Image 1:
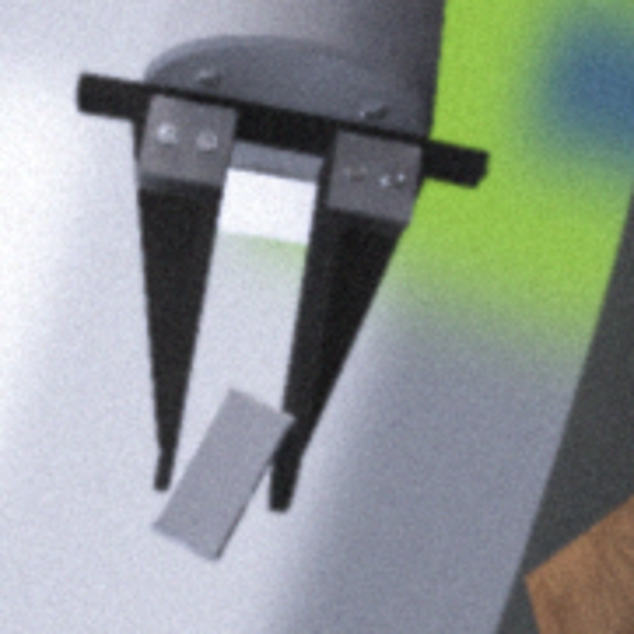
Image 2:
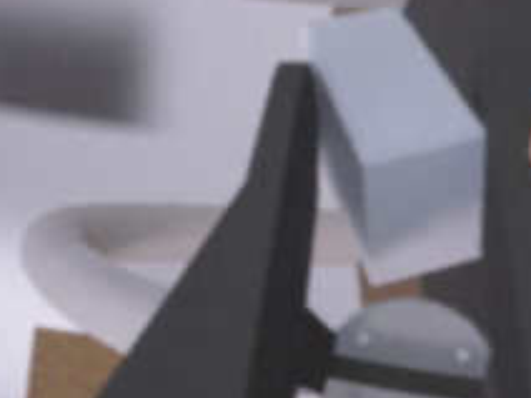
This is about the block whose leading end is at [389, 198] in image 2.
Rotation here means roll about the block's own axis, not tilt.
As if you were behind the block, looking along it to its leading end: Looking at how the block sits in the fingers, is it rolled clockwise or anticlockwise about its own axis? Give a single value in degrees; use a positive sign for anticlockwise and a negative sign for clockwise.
+19
